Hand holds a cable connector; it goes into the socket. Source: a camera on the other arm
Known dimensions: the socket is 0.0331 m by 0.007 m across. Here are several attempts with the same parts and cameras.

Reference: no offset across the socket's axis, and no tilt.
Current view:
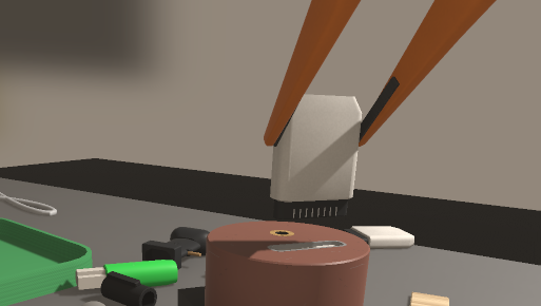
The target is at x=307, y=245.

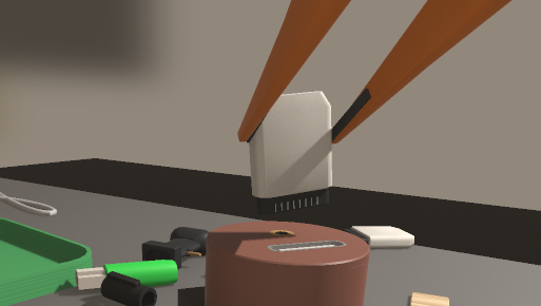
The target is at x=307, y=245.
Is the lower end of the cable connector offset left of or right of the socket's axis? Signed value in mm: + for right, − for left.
-7
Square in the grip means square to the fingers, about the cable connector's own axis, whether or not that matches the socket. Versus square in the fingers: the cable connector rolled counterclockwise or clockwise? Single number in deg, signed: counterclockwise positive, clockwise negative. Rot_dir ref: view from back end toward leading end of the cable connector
0
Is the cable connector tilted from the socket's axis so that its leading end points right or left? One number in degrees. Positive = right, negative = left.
6
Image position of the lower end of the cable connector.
x=293, y=207

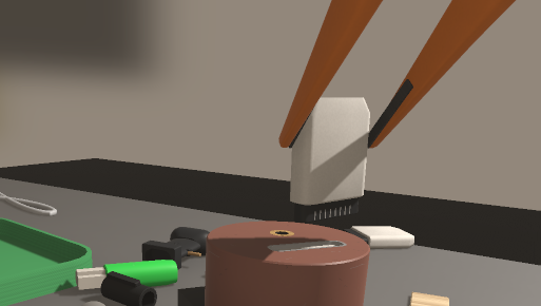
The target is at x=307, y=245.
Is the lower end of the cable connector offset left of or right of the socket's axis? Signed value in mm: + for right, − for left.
6
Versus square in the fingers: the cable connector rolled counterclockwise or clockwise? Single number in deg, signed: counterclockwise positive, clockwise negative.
11
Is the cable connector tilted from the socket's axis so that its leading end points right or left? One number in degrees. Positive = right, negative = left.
2
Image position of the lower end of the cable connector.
x=326, y=216

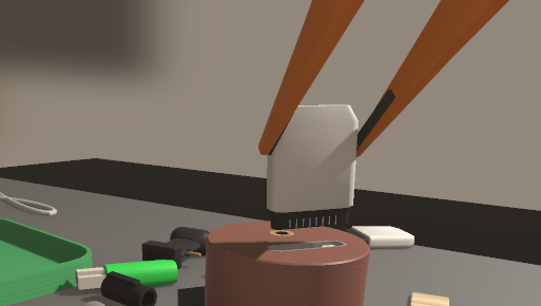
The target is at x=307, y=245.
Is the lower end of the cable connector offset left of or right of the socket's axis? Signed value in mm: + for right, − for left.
0
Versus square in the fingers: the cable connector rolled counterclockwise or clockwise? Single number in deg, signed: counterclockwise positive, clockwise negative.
-8
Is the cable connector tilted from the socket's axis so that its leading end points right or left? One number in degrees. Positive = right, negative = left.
3
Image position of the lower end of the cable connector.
x=309, y=225

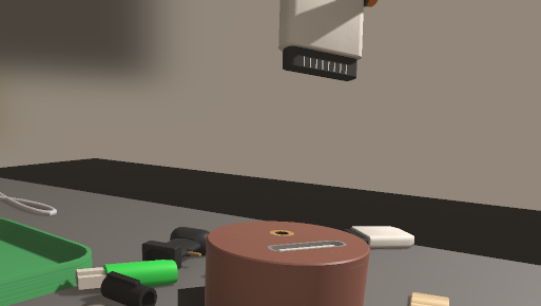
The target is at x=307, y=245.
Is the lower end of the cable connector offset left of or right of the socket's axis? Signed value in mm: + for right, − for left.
-1
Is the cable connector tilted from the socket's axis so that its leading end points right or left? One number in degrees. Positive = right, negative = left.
3
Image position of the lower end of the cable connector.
x=320, y=73

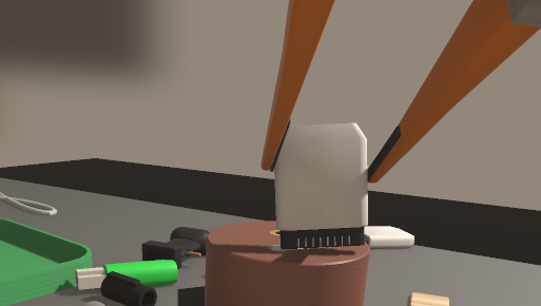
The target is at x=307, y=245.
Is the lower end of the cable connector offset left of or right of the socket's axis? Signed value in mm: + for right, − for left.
6
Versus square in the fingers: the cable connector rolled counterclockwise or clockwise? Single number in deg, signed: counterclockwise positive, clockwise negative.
-2
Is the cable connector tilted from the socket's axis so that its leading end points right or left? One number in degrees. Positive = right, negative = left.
7
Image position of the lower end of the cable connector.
x=322, y=246

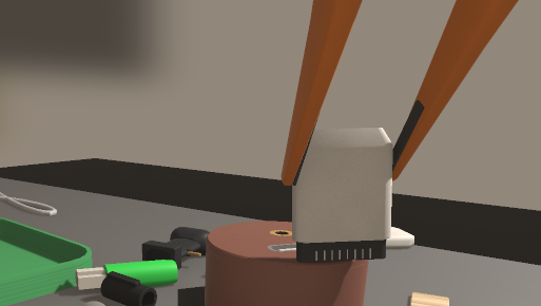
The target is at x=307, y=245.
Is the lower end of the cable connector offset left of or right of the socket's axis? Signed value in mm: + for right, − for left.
13
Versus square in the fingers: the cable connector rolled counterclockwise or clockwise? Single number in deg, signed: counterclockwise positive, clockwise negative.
-12
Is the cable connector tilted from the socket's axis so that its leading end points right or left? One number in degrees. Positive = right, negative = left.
5
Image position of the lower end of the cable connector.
x=340, y=259

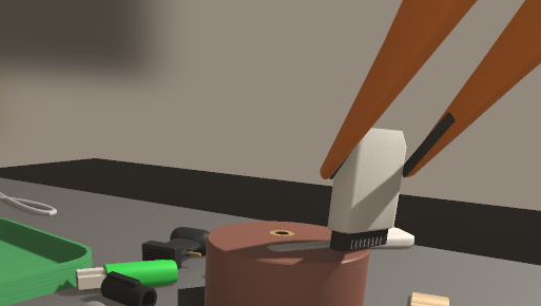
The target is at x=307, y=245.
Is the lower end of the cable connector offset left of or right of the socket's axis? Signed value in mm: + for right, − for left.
20
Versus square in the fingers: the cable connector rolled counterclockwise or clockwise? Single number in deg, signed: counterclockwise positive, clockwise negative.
17
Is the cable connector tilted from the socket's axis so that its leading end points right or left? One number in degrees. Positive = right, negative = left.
-2
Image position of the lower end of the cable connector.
x=358, y=246
